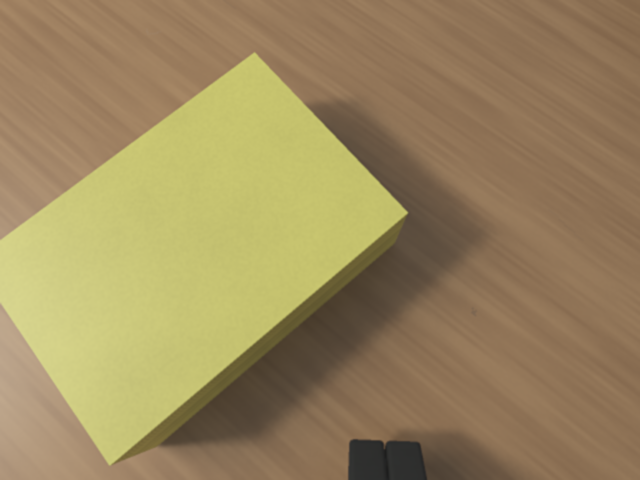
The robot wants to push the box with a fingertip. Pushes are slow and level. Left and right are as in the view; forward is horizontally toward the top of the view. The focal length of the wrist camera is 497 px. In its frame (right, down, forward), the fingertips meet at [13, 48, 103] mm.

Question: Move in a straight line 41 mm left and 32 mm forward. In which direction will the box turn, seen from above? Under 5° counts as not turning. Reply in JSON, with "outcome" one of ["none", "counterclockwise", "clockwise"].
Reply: {"outcome": "clockwise"}

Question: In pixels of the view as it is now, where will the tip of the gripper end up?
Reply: [195, 316]

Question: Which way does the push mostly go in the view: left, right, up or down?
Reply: left

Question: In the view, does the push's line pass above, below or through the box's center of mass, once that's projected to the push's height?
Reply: Below it
